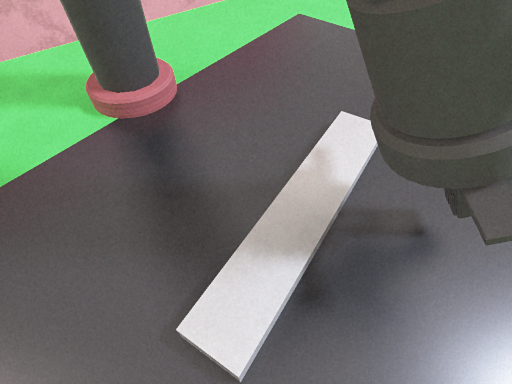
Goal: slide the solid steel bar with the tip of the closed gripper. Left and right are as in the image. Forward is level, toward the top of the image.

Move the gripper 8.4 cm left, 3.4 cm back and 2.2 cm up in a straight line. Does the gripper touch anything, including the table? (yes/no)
no
